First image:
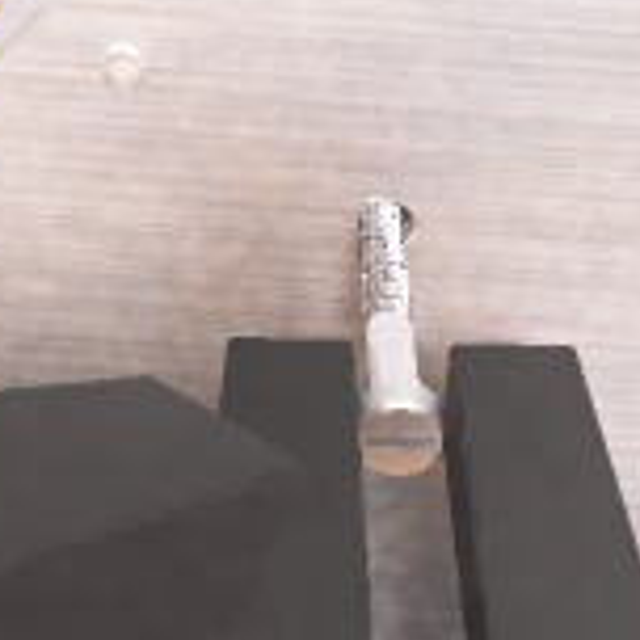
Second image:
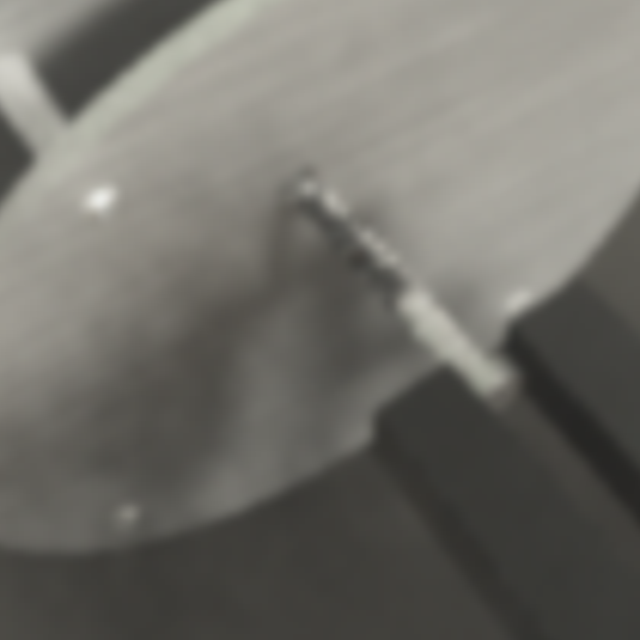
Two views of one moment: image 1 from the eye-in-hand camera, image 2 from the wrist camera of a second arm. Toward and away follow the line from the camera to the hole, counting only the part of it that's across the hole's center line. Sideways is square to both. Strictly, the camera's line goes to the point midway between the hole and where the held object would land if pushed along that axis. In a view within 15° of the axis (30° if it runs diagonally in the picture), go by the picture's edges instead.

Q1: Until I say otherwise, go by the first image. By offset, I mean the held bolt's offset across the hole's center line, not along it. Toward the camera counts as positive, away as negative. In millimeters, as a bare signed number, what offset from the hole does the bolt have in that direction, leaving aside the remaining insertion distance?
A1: 3.7
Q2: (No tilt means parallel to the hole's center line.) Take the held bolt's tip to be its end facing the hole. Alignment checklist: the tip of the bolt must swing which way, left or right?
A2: right
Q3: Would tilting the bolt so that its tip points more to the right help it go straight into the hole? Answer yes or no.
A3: yes
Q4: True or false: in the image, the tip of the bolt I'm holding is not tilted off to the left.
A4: False
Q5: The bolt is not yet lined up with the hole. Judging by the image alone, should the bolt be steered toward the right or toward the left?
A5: Toward the right
